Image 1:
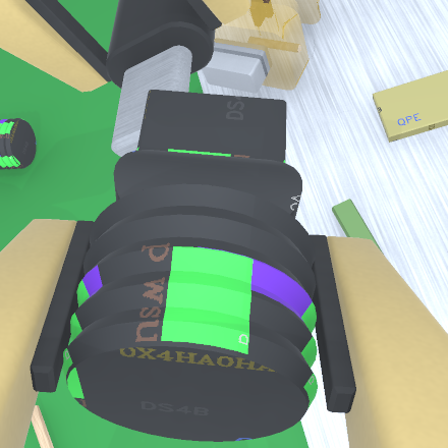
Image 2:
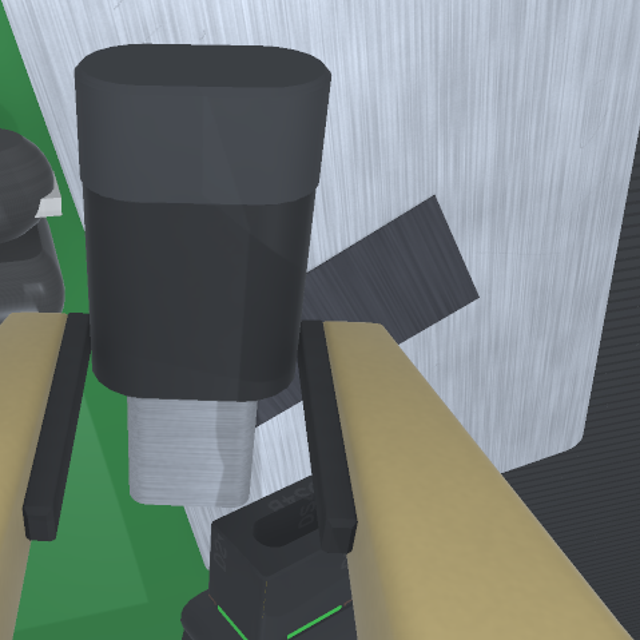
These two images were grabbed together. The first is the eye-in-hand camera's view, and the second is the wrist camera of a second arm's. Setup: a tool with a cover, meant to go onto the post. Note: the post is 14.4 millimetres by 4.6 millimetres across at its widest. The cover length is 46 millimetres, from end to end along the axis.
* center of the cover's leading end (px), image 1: (215, 119)
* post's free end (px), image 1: (146, 143)
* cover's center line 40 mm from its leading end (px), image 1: (190, 353)
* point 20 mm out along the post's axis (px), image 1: (132, 243)
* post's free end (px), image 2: (189, 498)
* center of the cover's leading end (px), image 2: (304, 515)
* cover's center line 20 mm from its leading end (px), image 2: (291, 626)
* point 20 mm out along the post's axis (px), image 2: (185, 604)
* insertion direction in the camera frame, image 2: [0.00, -0.82, -0.57]
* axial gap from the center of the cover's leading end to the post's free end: 1.7 mm
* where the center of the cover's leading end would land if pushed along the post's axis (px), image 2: (306, 506)
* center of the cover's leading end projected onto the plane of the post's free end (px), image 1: (215, 112)
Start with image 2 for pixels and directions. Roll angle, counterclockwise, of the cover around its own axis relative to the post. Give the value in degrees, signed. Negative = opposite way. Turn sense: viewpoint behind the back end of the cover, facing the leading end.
-35
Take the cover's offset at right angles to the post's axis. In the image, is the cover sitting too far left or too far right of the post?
Right
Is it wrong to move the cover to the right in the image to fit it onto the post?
Yes
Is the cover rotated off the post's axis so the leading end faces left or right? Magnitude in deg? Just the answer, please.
left, 1°
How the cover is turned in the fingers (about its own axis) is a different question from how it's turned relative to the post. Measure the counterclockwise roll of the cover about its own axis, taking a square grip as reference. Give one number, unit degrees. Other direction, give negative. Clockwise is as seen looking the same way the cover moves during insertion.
0
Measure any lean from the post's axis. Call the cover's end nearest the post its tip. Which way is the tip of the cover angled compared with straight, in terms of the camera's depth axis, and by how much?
Away from the camera, 3°
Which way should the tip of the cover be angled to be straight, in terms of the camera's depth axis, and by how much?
Toward the camera, 3°
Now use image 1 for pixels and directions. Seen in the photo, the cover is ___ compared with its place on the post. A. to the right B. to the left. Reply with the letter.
A
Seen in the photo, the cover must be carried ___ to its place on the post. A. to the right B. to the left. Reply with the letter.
B
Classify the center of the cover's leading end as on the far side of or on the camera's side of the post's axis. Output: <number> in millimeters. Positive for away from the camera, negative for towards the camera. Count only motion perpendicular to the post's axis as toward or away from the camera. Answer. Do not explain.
-9.1
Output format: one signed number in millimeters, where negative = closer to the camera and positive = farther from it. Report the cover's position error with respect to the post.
-9.1
